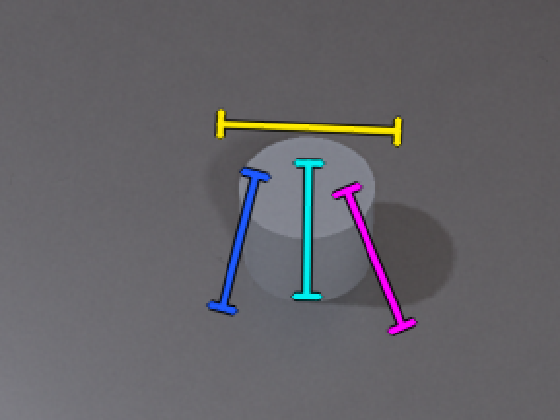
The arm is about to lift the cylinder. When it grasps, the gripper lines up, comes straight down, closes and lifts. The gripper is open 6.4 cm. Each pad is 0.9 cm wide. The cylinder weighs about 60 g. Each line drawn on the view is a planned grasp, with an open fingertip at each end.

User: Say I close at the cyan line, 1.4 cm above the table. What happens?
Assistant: It's held firmly, and lifts cleanly.
